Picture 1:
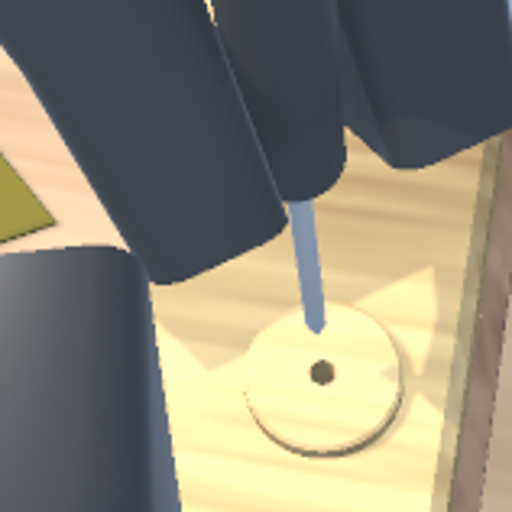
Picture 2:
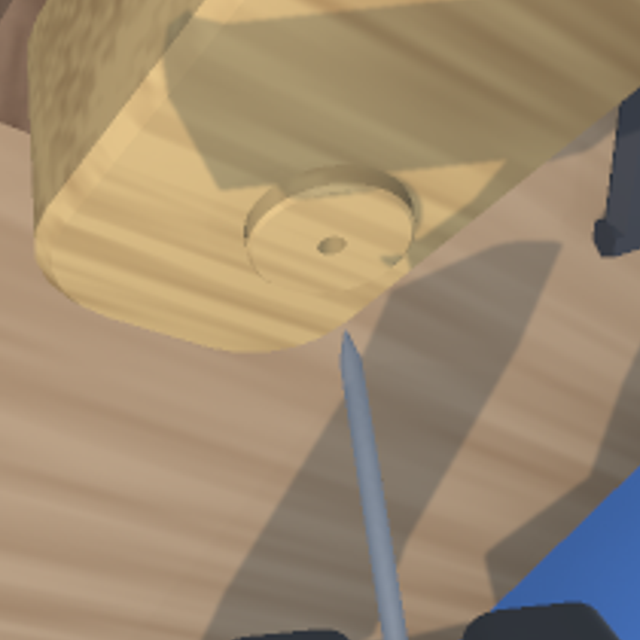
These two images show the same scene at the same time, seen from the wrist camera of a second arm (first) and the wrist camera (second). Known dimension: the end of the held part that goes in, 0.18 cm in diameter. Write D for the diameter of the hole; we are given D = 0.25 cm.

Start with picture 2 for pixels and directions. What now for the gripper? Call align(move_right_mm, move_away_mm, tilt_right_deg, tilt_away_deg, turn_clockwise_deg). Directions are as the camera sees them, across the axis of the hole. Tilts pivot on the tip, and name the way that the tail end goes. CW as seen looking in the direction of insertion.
align(0.0, 0.0, 0, 0, 0)
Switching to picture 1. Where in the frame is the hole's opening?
(322, 372)
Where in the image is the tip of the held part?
(317, 334)
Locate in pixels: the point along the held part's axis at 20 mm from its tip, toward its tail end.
(303, 230)
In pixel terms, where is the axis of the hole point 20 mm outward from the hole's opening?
(310, 280)
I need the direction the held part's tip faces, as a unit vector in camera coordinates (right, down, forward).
[0.10, 0.52, 0.85]
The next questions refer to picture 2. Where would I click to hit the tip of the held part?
(345, 331)
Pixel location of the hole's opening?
(331, 245)
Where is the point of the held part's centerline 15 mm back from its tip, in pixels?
(371, 492)
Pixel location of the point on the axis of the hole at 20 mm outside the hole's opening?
(364, 449)
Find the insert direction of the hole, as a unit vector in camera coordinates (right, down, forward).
[-0.10, -0.92, 0.38]
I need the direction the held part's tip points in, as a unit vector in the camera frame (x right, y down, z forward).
[-0.10, -0.92, 0.38]
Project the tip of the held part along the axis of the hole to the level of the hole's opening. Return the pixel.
(331, 245)
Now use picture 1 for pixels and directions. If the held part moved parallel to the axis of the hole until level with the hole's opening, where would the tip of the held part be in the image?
(322, 372)
